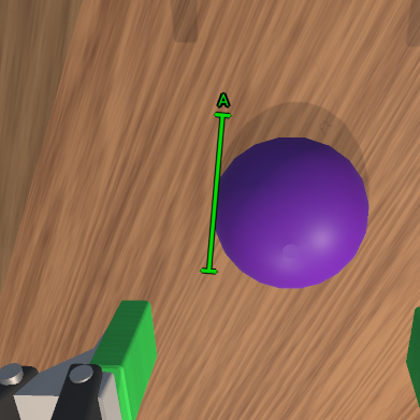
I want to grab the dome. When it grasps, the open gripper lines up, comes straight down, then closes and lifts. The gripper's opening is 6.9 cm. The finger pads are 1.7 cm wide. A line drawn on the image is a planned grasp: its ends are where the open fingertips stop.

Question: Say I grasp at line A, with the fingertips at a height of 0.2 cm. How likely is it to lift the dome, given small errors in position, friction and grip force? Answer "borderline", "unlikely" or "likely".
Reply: unlikely
